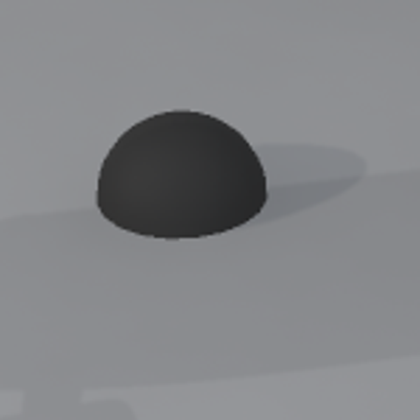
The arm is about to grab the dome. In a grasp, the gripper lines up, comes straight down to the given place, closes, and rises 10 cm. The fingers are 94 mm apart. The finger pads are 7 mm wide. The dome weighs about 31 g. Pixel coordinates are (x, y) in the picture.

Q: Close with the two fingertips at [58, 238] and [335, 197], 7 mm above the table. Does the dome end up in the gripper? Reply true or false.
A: false
